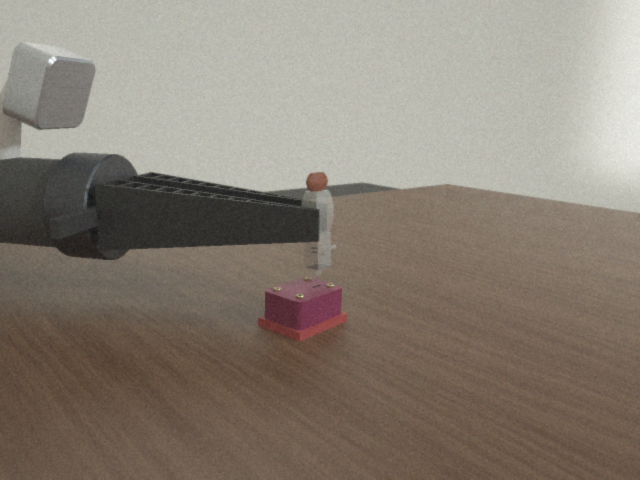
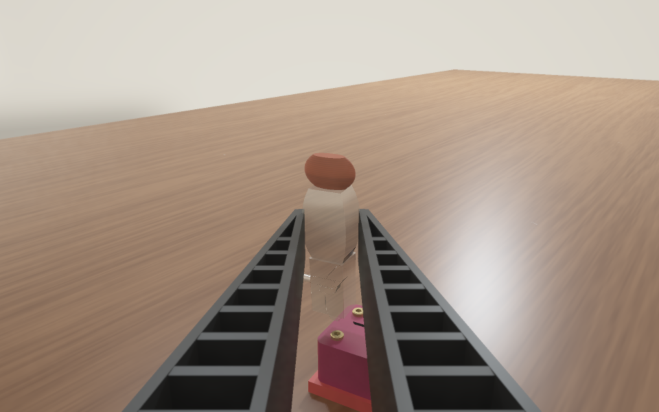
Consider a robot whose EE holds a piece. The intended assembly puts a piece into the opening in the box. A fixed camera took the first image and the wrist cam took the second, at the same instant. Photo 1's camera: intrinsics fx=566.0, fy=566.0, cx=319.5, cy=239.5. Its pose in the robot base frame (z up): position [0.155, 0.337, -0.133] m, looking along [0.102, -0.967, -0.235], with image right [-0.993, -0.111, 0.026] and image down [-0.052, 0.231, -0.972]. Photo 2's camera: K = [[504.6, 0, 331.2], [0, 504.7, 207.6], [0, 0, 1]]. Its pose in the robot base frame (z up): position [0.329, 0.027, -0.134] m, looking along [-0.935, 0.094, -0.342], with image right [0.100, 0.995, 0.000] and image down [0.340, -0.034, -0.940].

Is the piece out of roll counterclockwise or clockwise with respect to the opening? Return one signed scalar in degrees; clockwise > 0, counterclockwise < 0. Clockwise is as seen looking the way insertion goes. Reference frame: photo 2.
-1.7
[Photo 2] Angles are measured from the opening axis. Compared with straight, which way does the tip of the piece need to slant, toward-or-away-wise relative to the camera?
Toward the camera
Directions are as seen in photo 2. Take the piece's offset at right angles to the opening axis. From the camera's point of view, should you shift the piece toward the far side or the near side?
The far side
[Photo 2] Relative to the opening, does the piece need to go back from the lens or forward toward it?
Back from the lens, 2 mm.
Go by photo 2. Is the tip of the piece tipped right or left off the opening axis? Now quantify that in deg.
1.7° right
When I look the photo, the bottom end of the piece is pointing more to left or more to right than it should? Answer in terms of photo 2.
right
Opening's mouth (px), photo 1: x=316, y=286
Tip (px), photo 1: x=318, y=275
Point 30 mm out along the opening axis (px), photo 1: x=318, y=231
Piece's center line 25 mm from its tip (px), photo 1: x=317, y=230
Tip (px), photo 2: x=334, y=320
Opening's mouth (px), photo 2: x=362, y=325
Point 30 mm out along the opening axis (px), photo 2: x=364, y=242
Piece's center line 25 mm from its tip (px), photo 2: x=332, y=252
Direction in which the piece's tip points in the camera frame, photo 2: [0.03, 0.92, 0.38]
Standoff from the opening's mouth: 0.3 cm
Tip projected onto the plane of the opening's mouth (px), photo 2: x=334, y=327
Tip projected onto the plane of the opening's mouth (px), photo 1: x=318, y=280
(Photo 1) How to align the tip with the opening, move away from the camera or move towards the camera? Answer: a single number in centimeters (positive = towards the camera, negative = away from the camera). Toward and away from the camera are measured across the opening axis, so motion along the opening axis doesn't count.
0.9
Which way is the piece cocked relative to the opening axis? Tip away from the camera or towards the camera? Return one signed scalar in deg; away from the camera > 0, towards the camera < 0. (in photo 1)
-2.3
